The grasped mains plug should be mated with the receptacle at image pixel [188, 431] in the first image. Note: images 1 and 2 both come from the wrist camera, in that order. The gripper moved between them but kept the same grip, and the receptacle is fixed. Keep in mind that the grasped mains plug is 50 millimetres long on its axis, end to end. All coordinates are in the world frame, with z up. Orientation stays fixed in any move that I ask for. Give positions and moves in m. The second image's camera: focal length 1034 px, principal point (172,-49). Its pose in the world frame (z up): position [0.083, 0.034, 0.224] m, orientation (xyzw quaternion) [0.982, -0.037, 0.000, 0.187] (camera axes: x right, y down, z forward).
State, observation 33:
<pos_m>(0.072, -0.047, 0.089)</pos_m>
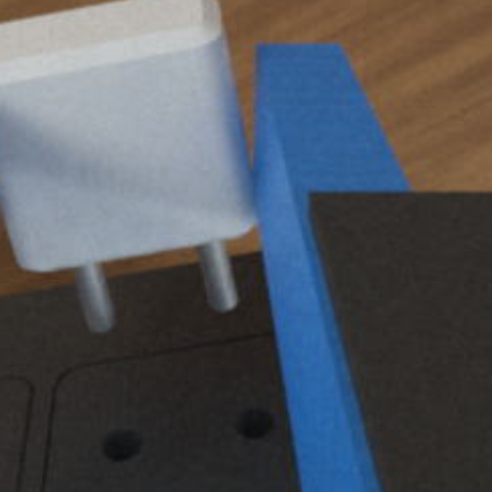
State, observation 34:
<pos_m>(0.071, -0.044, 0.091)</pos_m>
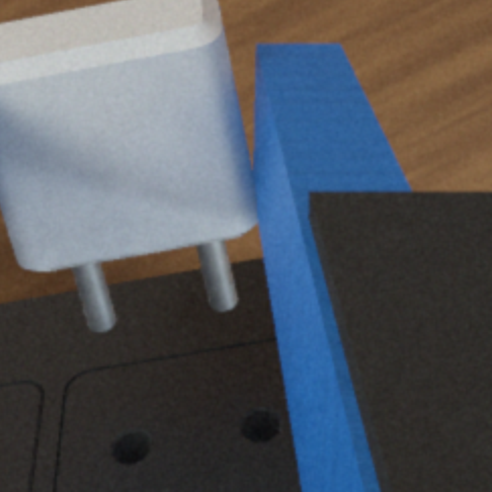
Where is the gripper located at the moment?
(0.071, -0.044, 0.091)
